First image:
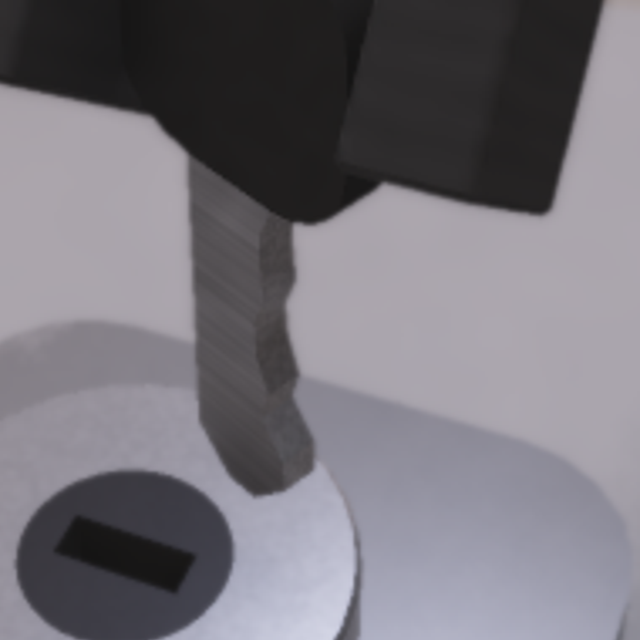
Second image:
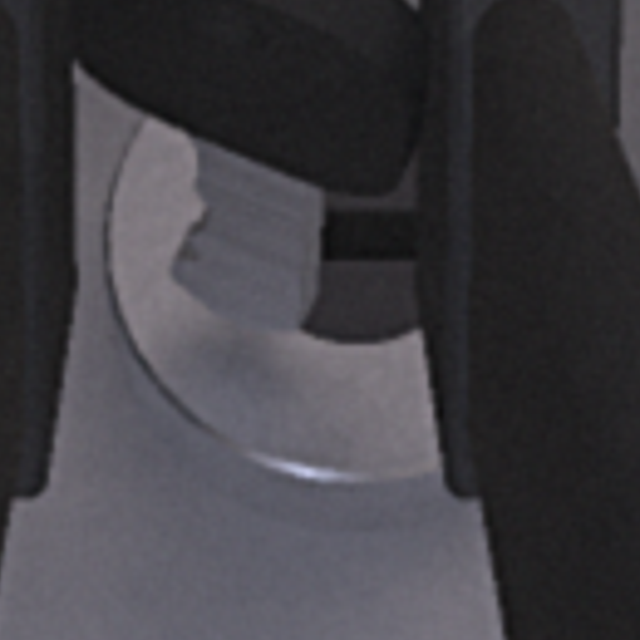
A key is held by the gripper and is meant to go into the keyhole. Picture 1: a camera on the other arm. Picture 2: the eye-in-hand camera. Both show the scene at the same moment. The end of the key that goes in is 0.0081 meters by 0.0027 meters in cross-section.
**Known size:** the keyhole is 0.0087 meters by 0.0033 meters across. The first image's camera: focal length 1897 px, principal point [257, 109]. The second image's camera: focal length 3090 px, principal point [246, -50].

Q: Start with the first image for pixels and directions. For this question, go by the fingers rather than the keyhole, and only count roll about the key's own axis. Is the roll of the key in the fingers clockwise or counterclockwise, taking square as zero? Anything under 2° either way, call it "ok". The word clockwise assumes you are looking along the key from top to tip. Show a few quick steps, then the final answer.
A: Across its tip, its midline runs from [241, 487] to [272, 465]
Square in the fingers, that would run from [249, 491] to [265, 461]
So it's rolled about 25° clockwise
Final answer: Clockwise
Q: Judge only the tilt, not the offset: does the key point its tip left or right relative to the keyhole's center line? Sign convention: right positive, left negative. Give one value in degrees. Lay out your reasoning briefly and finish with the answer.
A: Tip at [257, 476]
30 mm back along its center line: [249, 109]
If it were straight, that would be at [250, 110]
The difference has a component of 0.9 px left
At about 18.34 px/mm, that's 0.9 / 18.34 = 0.0 mm
Its top leans asin(0.0 / 30) = 0° that way
Final answer: 0
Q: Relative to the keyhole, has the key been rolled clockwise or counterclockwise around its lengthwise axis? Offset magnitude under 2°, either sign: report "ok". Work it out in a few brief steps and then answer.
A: Across its tip, its midline runs from [241, 487] to [272, 465]
Matched to the keyhole, that would run from [249, 491] to [265, 461]
So it's rolled about 25° clockwise
Final answer: Clockwise
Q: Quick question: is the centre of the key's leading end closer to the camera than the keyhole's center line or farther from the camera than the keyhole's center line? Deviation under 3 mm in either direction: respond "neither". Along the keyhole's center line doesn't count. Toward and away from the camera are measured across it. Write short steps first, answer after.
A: The first image: tip at [257, 476], keyhole at [125, 554]
The second image: tip at [243, 303], keyhole at [356, 235]
Let g be the gap along the axis, d the offset away from the first image's camera, and s the offset to the right in the first image
s ≈ 8.7 mm
In the first image it looks 4.0 mm out along the axis: 0.63 g + 0.78 d - 0.04 s = 4.0
In the second image it looks -4.5 mm out along the axis: 0.38 g - 0.79 d - 0.49 s = -4.5
Solving: g = 4.1 mm, d = 2.3 mm
Final answer: neither
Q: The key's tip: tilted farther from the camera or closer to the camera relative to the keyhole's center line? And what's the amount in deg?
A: 0°
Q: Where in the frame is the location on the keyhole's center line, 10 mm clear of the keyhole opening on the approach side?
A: [116, 449]
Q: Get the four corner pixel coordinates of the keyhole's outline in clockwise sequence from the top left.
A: [76, 515], [197, 555], [176, 594], [52, 552]
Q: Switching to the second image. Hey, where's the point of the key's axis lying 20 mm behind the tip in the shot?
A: [243, 168]
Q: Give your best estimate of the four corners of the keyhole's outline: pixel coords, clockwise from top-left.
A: [283, 209], [427, 209], [429, 260], [283, 260]
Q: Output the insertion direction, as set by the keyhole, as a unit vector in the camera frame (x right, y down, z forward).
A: [0.00, 0.46, 0.89]
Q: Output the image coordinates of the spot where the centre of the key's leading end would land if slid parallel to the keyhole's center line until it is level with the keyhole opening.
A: [243, 328]
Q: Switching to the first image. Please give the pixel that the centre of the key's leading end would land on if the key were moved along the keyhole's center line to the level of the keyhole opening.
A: [257, 517]
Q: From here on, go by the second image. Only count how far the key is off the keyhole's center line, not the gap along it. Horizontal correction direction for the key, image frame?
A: right
